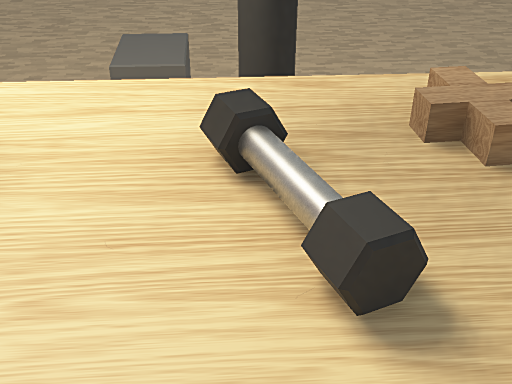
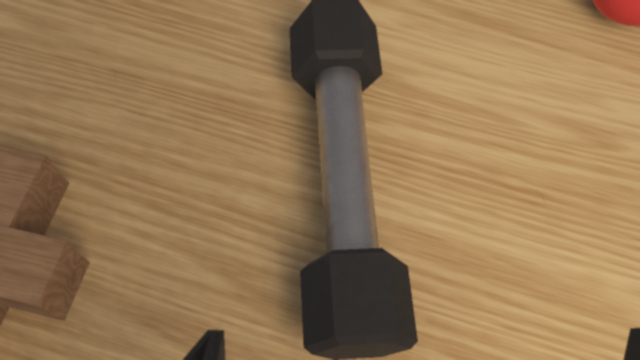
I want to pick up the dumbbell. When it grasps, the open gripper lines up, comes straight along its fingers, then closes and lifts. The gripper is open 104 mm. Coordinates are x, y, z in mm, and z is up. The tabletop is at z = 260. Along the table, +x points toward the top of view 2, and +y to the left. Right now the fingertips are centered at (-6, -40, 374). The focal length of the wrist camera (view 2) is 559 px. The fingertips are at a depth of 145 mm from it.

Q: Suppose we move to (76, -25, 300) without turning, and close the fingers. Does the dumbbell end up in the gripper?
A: No

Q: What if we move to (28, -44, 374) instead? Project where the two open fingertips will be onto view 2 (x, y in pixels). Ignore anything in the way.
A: (251, 229) and (612, 229)
